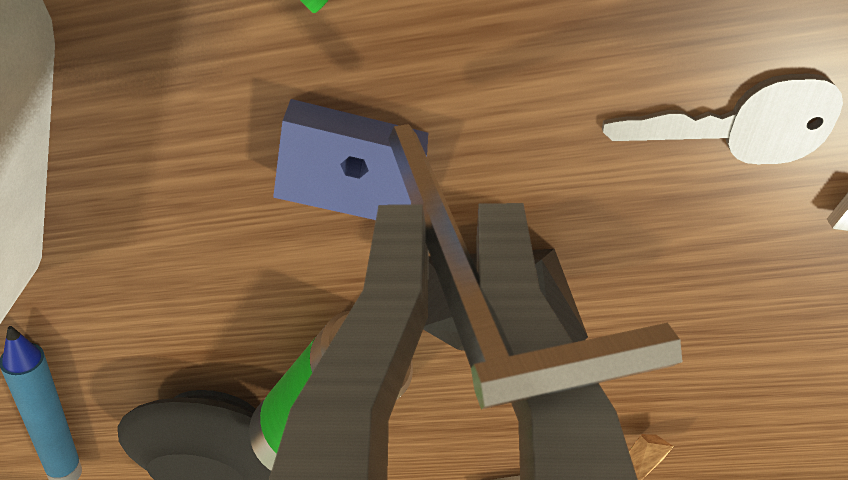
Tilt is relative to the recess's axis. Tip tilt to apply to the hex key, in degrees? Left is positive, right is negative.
-13.3°

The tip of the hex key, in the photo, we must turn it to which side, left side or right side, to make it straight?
right

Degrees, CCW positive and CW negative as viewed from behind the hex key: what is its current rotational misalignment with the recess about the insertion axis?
17.8°

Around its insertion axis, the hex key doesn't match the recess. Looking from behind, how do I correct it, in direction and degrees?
Clockwise by 17.8°

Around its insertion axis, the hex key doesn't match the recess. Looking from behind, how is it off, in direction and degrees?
Counter-clockwise by 17.8°

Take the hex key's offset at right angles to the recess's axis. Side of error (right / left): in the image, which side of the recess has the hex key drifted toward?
Right

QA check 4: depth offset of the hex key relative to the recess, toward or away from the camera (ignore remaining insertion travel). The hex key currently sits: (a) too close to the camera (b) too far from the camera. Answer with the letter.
a

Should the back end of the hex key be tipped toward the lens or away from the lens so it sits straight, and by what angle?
Away from the lens, 8.8°
